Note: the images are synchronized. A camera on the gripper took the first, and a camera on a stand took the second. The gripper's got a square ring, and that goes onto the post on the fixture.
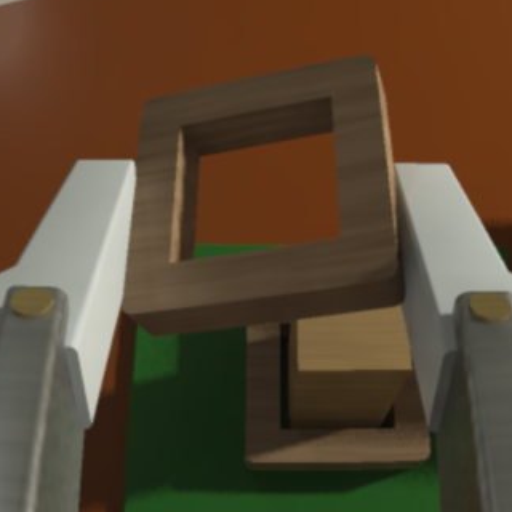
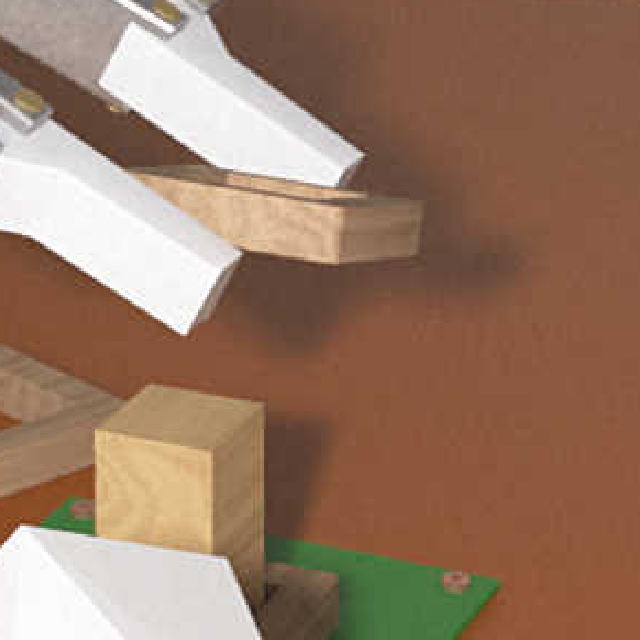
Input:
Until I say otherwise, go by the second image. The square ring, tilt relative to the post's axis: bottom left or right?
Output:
Left
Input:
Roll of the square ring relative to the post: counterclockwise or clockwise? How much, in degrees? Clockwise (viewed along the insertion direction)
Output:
Counterclockwise, 1°
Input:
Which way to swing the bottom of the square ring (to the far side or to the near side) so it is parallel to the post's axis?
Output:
Far side
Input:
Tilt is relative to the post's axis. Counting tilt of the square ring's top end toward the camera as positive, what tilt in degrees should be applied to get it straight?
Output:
16°
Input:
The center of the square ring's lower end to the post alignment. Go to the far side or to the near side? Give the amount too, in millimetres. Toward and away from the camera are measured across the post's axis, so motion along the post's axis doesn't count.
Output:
Near side, 10 mm
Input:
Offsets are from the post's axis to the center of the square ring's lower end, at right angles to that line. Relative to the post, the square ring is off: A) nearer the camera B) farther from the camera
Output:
B
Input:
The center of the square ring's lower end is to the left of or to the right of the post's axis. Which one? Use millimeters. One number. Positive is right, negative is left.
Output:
12
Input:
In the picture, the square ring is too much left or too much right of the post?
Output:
Too much right
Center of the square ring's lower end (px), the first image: [270, 207]
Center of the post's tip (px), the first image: [353, 317]
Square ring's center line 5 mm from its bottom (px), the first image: [260, 189]
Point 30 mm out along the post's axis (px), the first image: [377, 230]
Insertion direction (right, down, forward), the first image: [-0.03, 0.52, 0.86]
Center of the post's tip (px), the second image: [180, 417]
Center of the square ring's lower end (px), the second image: [262, 240]
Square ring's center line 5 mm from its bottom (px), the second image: [267, 207]
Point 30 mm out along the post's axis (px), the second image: [179, 229]
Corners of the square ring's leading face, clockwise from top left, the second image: [100, 224], [197, 217], [420, 256], [334, 265]
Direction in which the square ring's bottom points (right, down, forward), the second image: [-0.14, 0.99, 0.03]
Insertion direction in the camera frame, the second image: [0.01, 0.95, 0.30]
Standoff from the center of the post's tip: 24 mm
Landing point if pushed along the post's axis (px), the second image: [262, 389]
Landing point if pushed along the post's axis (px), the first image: [268, 279]
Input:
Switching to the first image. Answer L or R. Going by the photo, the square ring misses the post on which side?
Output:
L
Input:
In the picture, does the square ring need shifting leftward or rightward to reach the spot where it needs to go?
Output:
It needs shifting rightward.
